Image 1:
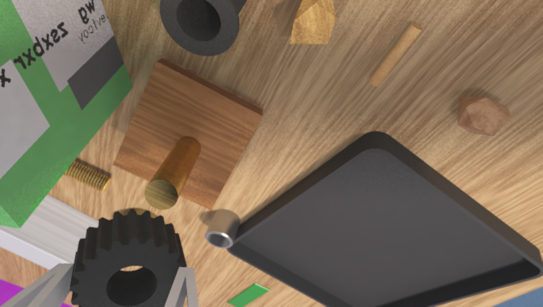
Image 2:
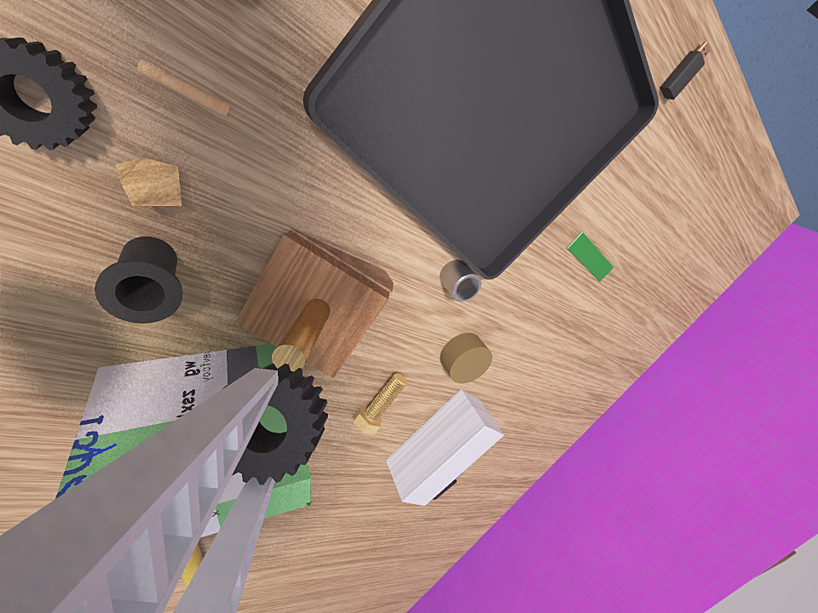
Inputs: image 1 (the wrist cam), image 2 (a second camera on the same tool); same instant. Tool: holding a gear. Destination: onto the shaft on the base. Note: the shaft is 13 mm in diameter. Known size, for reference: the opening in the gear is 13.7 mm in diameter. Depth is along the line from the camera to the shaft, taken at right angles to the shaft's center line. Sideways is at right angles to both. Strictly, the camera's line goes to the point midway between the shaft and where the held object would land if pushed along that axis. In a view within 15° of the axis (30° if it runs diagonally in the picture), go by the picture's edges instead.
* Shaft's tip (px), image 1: (161, 195)
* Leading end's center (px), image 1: (130, 252)
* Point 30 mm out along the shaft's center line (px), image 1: (136, 238)
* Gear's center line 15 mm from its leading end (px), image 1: (132, 283)
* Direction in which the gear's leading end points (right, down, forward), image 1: [-0.34, -0.35, 0.87]
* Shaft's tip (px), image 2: (288, 359)
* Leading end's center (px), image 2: (278, 411)
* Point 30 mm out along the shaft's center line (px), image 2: (261, 404)
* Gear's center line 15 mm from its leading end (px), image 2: (264, 427)
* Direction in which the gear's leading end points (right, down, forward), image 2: [-0.05, -0.02, 1.00]
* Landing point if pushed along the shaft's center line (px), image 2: (302, 365)
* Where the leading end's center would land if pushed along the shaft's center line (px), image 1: (156, 207)

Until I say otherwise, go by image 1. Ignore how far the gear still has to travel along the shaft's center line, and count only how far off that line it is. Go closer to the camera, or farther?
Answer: Closer.

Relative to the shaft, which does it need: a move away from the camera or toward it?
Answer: toward

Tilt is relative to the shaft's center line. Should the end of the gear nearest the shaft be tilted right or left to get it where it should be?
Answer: right
